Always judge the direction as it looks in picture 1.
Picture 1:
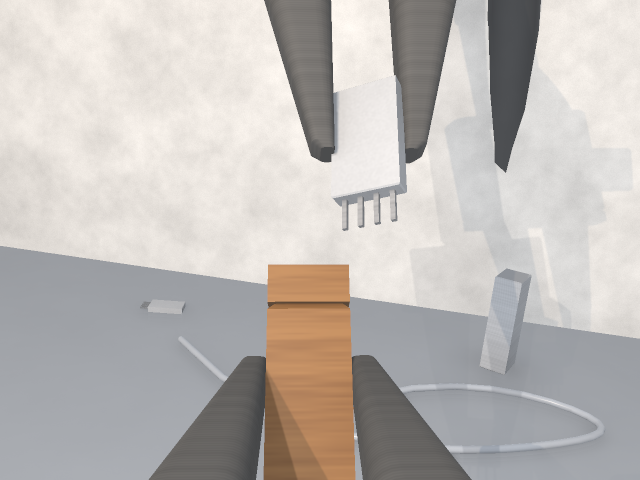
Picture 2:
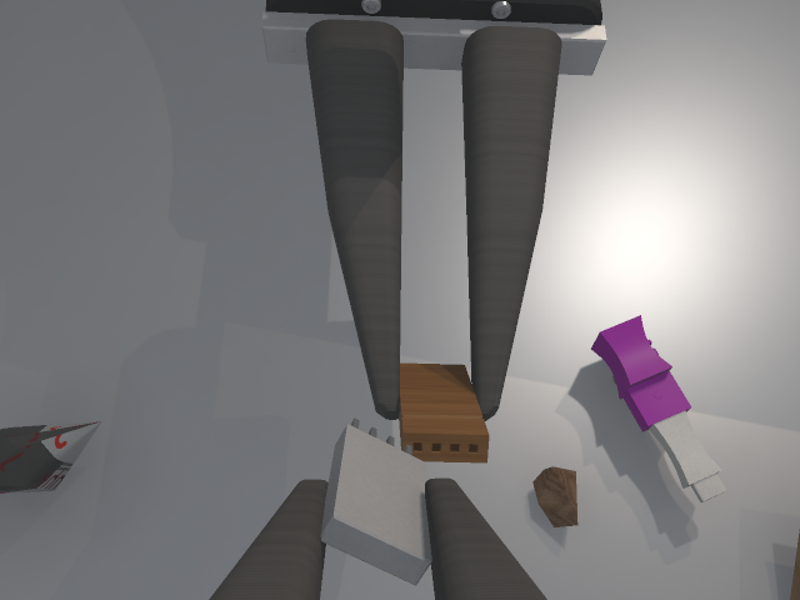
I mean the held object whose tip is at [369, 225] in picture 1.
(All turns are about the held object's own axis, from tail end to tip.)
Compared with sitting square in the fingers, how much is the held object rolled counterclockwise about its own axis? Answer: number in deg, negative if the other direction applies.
28
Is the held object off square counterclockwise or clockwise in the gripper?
Counterclockwise
